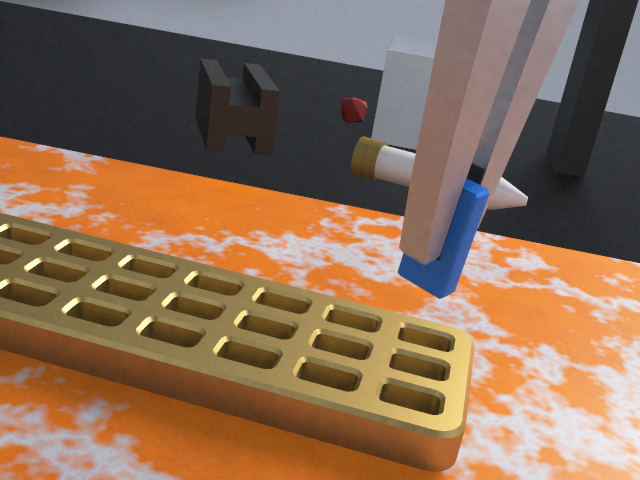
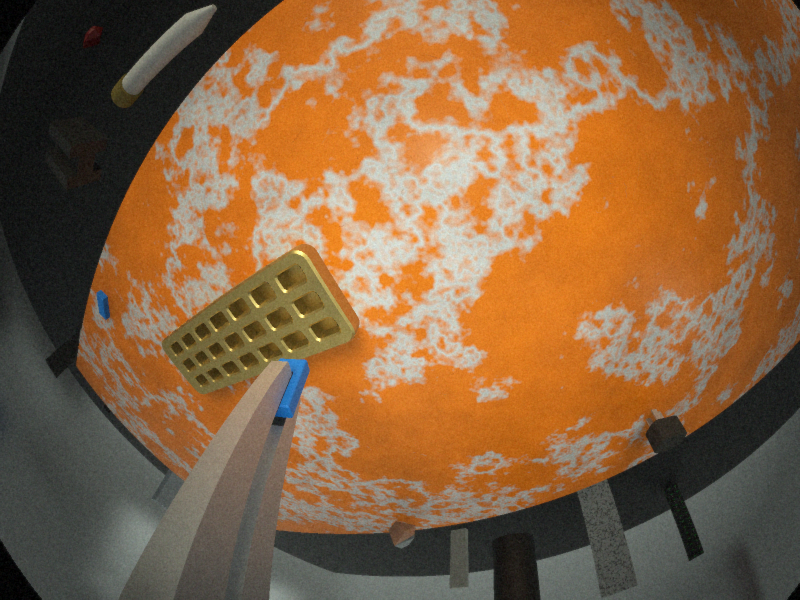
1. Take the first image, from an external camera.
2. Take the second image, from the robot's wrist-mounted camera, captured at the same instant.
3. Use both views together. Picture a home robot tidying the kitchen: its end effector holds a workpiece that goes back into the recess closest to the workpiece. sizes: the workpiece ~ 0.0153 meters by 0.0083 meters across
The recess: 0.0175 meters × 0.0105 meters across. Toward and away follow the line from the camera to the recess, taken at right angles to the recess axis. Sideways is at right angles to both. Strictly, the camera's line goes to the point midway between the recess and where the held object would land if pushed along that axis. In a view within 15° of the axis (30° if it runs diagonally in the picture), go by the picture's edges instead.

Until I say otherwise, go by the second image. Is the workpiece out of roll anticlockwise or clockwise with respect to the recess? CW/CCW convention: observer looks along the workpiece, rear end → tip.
clockwise
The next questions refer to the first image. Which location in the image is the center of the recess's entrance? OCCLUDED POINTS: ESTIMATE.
(410, 395)
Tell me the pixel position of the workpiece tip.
(425, 283)
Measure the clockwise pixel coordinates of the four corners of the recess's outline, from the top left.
(384, 378), (442, 393), (438, 414), (378, 397)
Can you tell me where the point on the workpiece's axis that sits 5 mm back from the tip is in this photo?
(430, 268)
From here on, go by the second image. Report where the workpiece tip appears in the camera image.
(294, 364)
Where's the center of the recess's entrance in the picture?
(324, 329)
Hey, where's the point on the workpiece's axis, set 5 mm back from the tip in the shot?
(291, 371)
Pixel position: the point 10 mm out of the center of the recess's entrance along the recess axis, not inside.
(318, 339)
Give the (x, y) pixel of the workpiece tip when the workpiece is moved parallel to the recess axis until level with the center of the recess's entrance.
(317, 327)
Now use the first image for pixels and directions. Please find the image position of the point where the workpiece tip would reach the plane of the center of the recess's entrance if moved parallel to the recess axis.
(401, 387)
